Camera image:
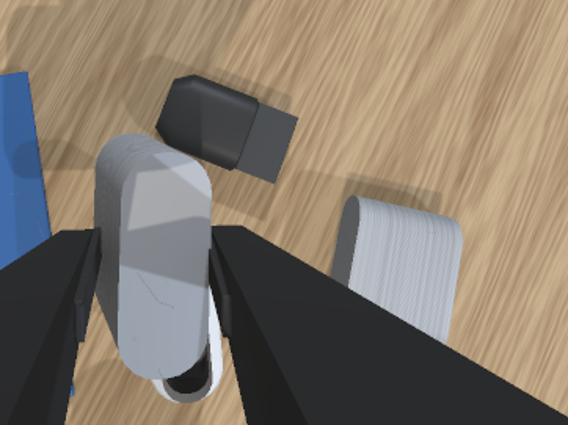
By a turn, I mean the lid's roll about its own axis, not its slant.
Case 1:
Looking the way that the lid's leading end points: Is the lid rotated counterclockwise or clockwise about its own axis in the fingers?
clockwise
